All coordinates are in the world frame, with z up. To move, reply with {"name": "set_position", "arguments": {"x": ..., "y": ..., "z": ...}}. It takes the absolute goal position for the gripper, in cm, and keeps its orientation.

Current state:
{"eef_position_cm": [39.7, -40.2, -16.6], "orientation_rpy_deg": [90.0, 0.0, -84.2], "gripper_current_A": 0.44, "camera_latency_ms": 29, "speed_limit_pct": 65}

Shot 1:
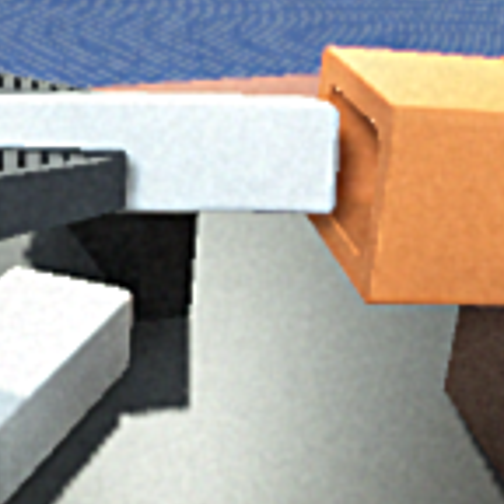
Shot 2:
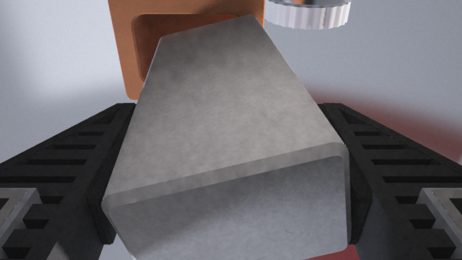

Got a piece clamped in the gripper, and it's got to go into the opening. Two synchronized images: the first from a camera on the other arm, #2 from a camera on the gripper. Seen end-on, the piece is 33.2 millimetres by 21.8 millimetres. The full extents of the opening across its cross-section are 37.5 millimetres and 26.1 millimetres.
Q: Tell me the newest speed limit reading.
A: 65%
